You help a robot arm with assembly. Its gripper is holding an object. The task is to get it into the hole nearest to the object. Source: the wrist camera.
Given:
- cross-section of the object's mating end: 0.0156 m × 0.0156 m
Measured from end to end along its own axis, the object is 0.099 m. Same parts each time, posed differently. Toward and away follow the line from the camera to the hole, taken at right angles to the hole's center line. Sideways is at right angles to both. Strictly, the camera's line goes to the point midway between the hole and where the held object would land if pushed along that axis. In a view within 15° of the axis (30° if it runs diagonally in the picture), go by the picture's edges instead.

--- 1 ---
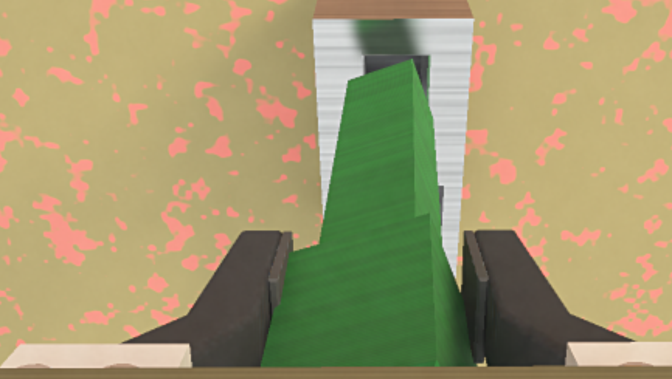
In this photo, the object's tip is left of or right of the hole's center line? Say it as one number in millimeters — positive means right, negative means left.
-1
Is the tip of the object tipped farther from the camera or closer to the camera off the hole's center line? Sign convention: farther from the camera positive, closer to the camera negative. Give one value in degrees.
0
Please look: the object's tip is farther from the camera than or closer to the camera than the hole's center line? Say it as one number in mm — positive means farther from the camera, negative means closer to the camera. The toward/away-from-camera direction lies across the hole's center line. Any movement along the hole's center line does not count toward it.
-4

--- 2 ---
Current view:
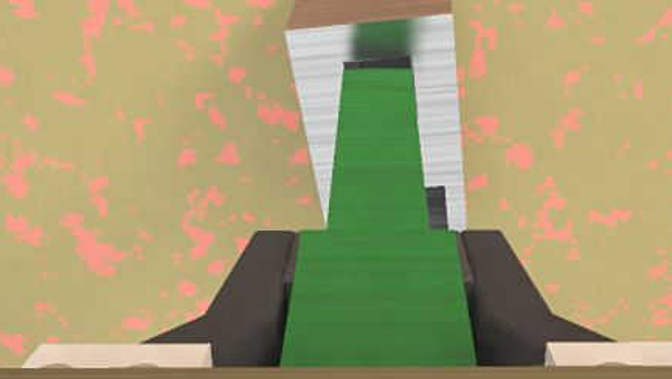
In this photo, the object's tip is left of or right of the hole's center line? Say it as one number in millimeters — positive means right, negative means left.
0
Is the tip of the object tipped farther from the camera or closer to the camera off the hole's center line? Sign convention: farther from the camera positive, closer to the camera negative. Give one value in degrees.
4
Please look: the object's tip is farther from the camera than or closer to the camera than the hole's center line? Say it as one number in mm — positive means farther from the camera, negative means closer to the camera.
-2

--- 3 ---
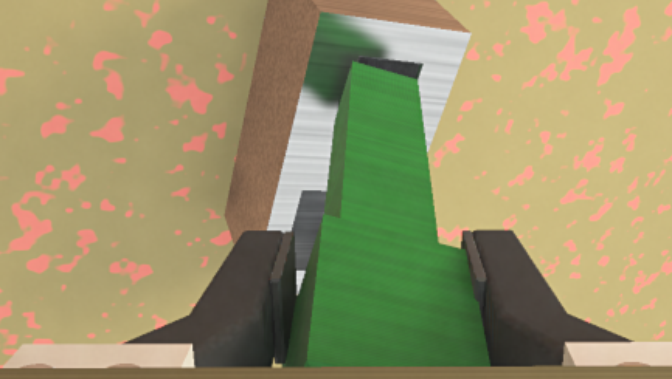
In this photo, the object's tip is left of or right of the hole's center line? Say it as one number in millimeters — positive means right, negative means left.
-2
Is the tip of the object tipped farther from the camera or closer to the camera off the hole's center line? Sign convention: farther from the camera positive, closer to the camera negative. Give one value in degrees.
17
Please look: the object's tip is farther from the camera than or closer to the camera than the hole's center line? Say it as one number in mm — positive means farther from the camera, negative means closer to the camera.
-3

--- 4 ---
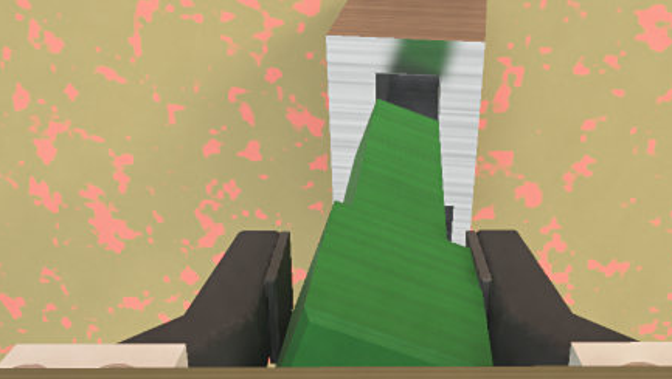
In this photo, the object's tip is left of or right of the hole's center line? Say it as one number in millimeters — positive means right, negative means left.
0
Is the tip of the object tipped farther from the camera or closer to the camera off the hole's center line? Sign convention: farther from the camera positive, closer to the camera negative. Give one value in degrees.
9
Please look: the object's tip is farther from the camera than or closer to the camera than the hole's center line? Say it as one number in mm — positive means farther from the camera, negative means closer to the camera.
2

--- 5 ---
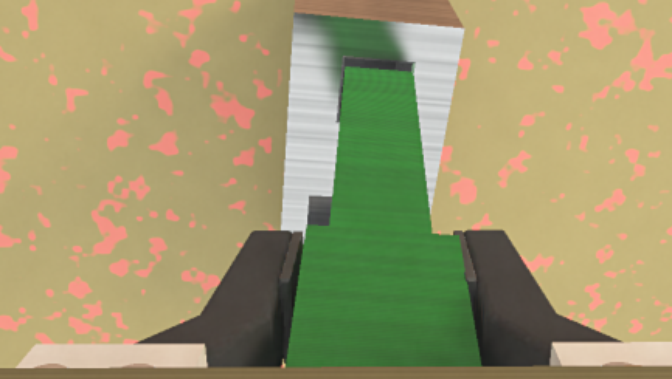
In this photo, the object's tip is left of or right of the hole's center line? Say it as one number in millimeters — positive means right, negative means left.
0
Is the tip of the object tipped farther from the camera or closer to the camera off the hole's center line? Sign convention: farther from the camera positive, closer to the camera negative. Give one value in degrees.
0
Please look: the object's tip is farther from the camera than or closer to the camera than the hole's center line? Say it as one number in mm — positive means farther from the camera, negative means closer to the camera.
0

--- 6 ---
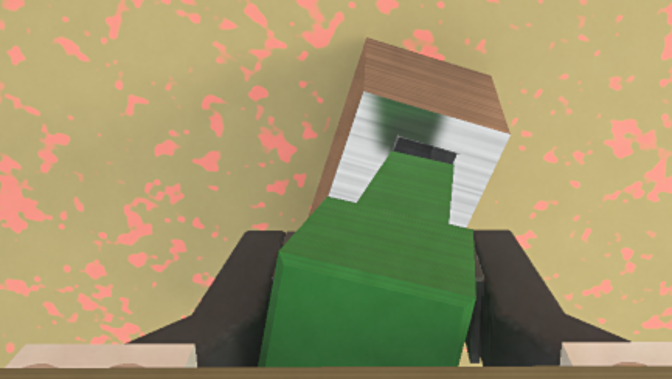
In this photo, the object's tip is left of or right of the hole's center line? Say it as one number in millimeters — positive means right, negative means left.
-1
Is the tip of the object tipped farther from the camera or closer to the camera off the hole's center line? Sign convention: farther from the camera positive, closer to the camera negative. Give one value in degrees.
21
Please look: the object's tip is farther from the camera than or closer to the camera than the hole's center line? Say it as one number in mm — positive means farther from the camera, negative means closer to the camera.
-3

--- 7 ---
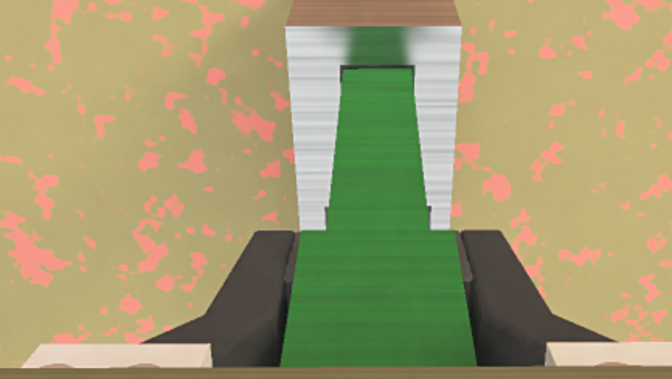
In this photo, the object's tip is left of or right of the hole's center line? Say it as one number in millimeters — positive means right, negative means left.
0
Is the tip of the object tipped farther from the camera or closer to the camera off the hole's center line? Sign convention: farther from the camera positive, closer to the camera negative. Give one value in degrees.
0
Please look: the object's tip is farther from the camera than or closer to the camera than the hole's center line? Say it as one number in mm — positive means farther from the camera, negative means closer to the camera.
0

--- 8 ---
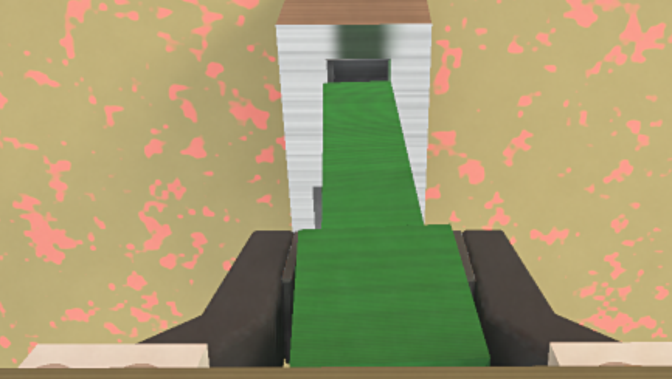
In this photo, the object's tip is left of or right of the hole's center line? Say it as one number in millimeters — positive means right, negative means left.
0
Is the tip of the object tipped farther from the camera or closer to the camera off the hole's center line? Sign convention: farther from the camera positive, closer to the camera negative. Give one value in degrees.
3
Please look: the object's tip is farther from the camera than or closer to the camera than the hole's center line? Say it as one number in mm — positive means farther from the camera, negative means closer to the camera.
-3
